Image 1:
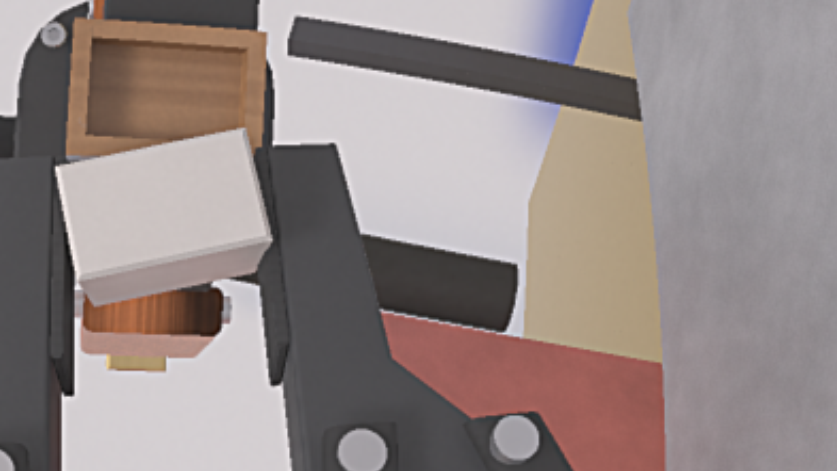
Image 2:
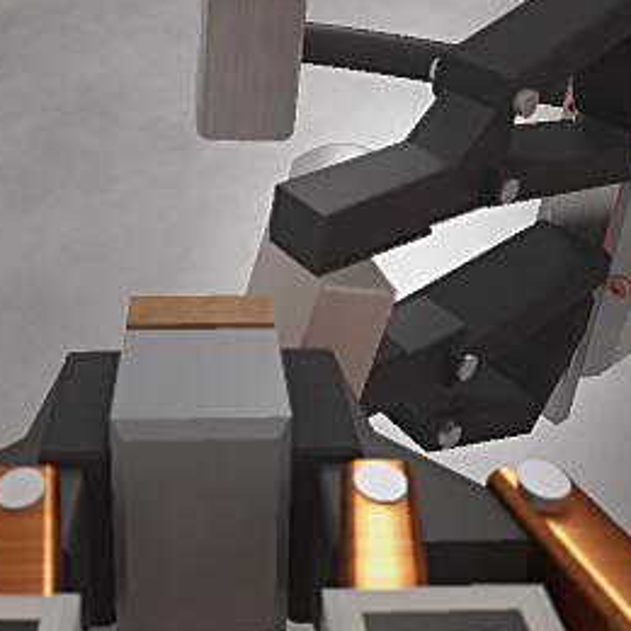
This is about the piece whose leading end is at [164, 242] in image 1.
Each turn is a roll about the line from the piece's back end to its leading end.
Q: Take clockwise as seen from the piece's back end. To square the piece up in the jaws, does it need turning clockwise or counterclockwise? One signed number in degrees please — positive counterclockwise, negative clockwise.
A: -9
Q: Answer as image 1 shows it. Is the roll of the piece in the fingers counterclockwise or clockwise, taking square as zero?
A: Counterclockwise
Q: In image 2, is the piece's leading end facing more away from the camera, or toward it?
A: Toward
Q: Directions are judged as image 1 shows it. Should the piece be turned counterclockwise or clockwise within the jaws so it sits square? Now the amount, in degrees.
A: Clockwise, 9°
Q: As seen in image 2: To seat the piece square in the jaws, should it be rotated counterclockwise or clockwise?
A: Counterclockwise
